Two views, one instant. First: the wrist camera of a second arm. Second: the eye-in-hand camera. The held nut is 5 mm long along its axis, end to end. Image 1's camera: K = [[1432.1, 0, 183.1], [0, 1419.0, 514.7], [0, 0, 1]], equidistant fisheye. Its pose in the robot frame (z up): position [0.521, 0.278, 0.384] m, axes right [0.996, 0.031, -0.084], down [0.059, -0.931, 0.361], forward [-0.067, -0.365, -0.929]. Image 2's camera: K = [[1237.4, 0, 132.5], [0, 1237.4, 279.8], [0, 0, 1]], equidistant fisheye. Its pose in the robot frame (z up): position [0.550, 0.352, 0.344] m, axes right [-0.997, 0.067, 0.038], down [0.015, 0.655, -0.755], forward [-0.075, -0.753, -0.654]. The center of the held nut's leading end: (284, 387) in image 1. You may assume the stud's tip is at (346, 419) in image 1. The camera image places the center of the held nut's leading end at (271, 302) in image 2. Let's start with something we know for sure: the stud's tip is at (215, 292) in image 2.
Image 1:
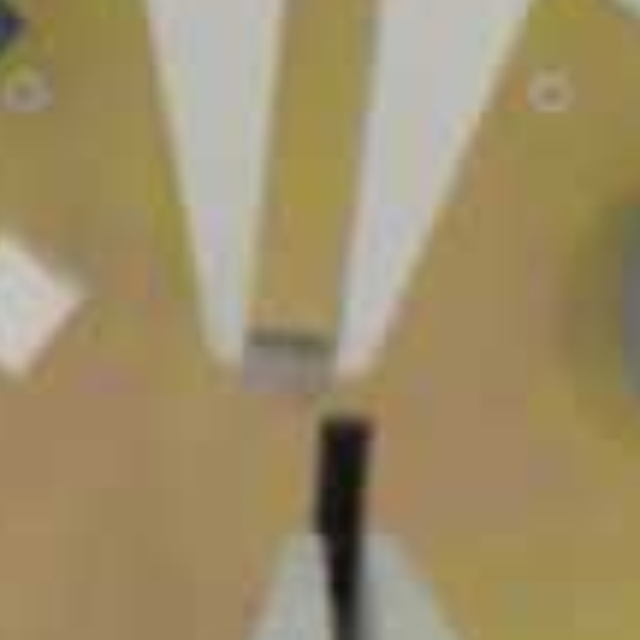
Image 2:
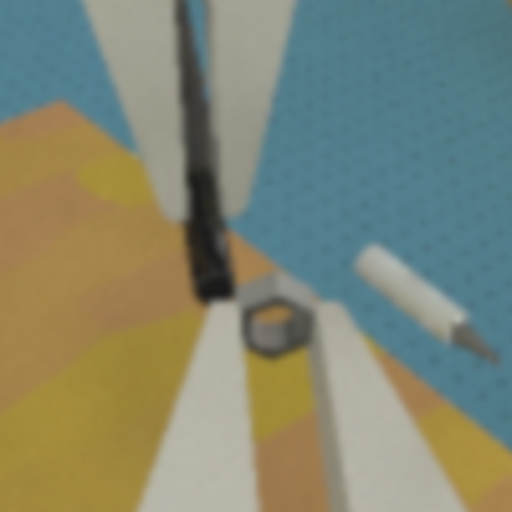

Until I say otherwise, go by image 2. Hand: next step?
Tilt the held nut's rear end 3° to the right and 3° further from the camera, pivoting on its leading end. Shift the held nut 0.0068 m to the left. Then guide it straight on.
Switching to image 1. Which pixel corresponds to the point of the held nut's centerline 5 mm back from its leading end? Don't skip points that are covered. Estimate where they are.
(290, 342)
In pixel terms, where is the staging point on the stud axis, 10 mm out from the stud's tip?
(352, 328)
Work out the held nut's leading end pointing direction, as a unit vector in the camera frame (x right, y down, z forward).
[-0.10, 0.92, 0.38]
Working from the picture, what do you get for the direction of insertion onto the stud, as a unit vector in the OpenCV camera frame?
[-0.03, 0.94, 0.35]
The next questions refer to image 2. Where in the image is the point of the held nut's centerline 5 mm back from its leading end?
(275, 328)
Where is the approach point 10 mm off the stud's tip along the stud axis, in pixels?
(224, 346)
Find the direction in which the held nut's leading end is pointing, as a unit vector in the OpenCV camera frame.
[0.00, -0.64, 0.77]
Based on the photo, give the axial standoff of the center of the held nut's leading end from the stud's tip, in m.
0.0035 m
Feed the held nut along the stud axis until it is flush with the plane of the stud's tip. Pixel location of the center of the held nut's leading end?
(267, 283)
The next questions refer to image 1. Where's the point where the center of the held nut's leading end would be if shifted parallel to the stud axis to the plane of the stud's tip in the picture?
(282, 419)
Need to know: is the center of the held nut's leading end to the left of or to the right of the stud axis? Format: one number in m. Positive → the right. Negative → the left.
-0.0067
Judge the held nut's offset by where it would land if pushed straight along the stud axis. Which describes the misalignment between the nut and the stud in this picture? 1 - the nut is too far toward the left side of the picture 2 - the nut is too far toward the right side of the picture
1
